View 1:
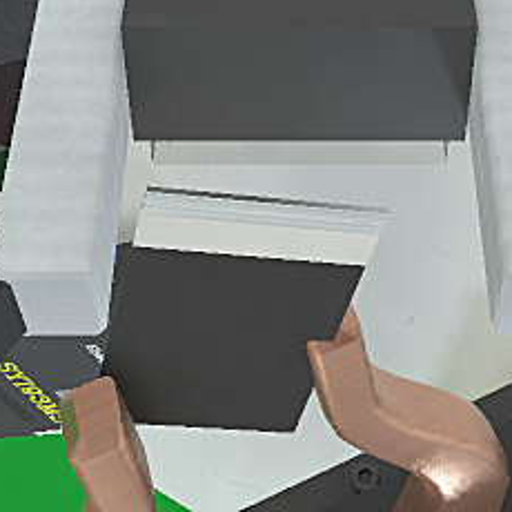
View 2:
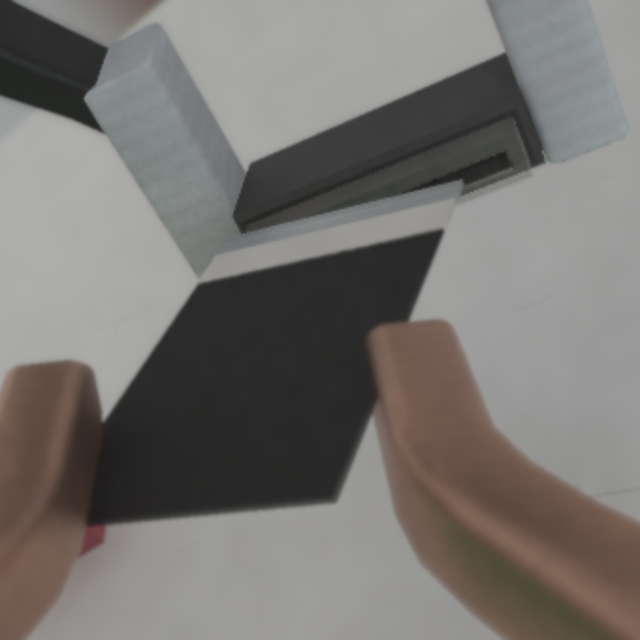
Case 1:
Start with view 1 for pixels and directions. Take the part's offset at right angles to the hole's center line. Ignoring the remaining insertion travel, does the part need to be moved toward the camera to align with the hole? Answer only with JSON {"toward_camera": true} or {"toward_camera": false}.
{"toward_camera": false}

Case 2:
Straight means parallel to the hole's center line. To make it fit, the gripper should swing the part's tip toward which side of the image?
Left

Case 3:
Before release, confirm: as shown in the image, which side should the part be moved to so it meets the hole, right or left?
Right

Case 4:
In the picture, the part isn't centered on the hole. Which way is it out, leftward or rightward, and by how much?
Leftward, 3.4 mm
